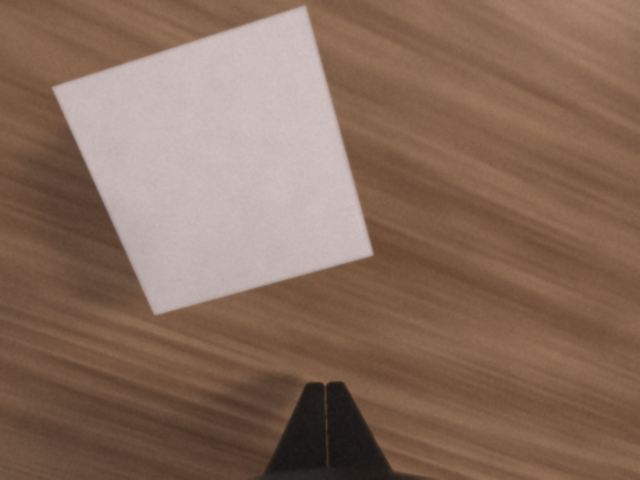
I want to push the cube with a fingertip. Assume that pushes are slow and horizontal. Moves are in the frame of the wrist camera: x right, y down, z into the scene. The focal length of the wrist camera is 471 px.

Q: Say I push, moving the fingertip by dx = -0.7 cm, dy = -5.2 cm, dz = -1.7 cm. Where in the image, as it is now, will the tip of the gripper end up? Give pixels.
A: (289, 158)

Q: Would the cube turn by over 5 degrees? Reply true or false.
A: true

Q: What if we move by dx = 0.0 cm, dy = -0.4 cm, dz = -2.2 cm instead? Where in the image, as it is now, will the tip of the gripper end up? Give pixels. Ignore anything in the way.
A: (326, 409)

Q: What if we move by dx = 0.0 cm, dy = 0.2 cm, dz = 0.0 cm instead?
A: (325, 401)
